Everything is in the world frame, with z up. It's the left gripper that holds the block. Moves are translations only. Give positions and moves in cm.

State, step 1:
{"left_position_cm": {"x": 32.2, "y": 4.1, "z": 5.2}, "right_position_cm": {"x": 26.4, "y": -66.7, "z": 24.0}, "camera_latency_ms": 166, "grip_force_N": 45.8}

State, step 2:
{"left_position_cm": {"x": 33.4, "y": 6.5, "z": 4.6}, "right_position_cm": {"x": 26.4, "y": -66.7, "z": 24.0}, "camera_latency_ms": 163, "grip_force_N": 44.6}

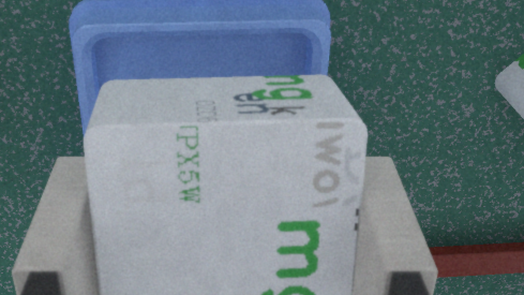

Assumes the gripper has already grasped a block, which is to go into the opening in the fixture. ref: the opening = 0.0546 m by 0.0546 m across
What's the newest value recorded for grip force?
44.6 N
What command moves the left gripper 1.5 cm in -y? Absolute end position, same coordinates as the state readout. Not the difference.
{"x": 33.4, "y": 5.0, "z": 4.6}
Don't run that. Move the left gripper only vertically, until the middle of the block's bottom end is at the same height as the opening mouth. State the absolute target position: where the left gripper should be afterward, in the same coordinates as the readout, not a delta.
{"x": 33.4, "y": 6.5, "z": 2.4}
